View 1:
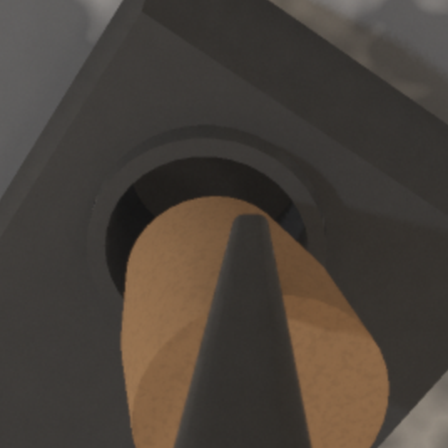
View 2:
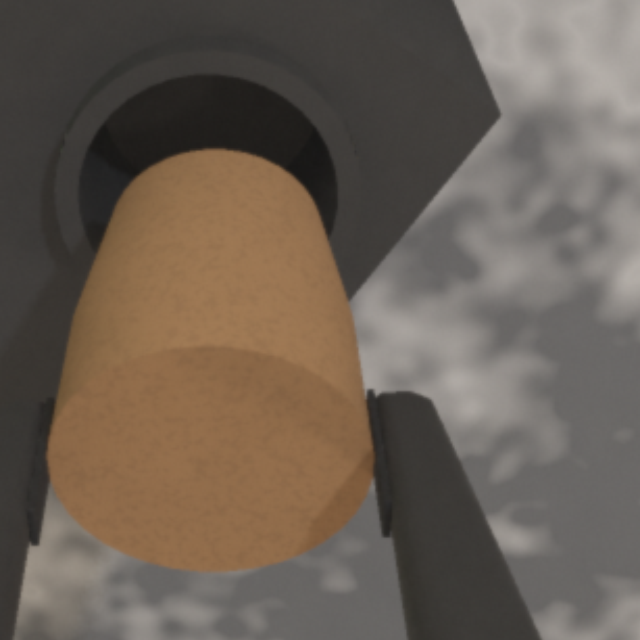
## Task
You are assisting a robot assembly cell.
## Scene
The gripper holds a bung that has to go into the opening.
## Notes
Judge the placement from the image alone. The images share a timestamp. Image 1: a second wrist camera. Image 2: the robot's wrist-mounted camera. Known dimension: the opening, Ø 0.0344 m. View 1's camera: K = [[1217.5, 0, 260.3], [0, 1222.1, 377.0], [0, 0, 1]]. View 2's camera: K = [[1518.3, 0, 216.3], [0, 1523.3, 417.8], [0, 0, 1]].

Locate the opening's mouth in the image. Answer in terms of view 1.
[206, 252]
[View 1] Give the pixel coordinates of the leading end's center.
[209, 273]
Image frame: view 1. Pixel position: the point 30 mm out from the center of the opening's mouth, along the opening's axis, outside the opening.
[198, 343]
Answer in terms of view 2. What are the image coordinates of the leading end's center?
[216, 237]
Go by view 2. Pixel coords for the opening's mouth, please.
[208, 200]
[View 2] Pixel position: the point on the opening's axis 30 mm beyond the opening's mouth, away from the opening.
[206, 308]
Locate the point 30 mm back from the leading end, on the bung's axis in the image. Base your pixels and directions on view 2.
[212, 403]
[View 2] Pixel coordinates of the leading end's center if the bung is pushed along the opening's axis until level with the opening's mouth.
[216, 205]
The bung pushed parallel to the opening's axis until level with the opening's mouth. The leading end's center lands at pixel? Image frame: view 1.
[211, 246]
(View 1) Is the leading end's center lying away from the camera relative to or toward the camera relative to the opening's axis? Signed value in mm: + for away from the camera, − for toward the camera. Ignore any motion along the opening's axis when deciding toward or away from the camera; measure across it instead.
-1.2
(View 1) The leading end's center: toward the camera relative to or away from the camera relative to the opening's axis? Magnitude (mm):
Toward, 1.2 mm
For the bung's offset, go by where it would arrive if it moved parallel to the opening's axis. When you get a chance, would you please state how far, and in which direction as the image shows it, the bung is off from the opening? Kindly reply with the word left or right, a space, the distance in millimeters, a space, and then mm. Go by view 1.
right 0.7 mm
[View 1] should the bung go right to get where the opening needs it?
no
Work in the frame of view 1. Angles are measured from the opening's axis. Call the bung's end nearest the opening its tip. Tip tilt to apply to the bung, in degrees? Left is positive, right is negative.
-12.6°
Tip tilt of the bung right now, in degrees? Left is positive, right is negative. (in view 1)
+12.6°
